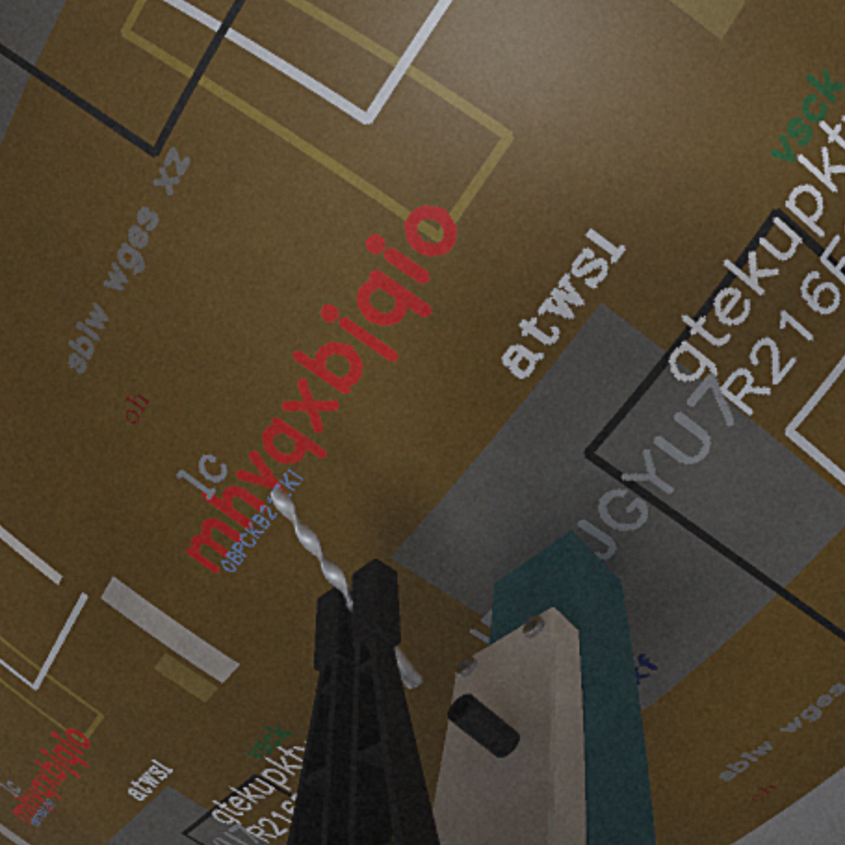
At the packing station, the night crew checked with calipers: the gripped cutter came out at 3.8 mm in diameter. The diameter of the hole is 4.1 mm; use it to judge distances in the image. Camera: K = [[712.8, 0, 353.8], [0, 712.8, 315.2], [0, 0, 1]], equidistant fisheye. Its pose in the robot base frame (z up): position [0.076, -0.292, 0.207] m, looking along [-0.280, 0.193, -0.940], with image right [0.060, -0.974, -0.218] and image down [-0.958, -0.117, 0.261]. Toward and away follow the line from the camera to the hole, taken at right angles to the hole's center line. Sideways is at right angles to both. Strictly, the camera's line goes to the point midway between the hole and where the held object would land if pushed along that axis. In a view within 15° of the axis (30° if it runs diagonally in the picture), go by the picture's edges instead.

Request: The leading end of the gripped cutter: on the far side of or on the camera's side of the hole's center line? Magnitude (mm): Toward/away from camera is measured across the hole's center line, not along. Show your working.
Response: Leading end at (416, 684), hole at (460, 707)
Gap along the axis ≈ 10.9 mm
Pushed straight in, it lands at (450, 712)
Its miss has a component of 3.7 px away from the camera
Scale that way ≈ 2.23 px/mm
Offset = 3.7 / 2.23 = 1.7 mm
=> Far side, 1.7 mm

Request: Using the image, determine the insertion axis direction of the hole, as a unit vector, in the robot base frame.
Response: [-0.65, -0.76, 0.00]

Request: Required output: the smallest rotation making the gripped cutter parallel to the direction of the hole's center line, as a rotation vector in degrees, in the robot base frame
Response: [15, -13, 0]

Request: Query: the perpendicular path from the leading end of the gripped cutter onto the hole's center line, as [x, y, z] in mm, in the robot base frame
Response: [2.2, -1.9, -0.1]

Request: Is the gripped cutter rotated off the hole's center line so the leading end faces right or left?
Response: Left

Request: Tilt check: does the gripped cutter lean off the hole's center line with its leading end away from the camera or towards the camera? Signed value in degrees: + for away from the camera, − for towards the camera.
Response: -15

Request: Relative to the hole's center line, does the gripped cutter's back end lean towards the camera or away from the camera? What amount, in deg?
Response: Away, 15°
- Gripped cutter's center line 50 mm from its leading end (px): (281, 500)
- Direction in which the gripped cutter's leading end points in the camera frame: [0.58, 0.77, -0.27]
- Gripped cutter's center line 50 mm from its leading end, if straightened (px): (244, 531)
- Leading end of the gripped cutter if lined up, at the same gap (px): (426, 679)
